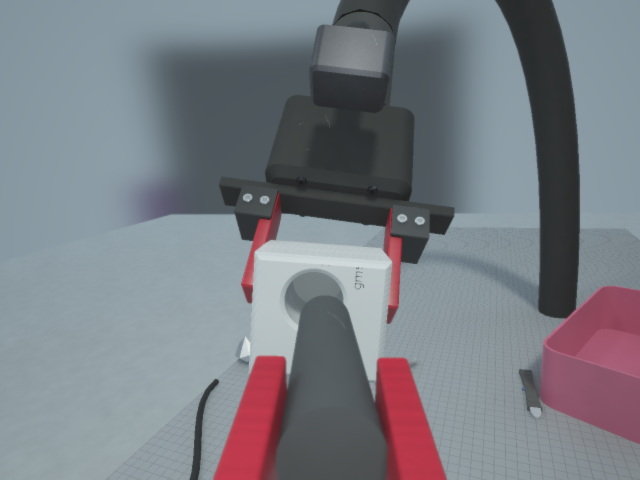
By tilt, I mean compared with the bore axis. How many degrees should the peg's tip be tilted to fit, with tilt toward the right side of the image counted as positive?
2°
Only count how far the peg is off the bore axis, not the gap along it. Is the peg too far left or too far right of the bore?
right
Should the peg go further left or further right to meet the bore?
left
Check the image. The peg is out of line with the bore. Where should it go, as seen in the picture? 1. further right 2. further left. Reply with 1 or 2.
2
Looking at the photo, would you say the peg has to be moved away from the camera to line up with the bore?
No
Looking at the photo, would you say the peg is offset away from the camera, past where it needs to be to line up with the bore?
Yes
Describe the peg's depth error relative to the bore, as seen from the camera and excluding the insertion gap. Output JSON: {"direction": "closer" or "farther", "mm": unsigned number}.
{"direction": "farther", "mm": 2.8}
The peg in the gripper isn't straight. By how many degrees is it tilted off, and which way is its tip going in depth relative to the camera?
2°, tip away from the camera
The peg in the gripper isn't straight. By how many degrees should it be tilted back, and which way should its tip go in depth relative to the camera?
2°, tip toward the camera
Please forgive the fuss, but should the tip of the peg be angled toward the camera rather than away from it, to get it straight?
Yes
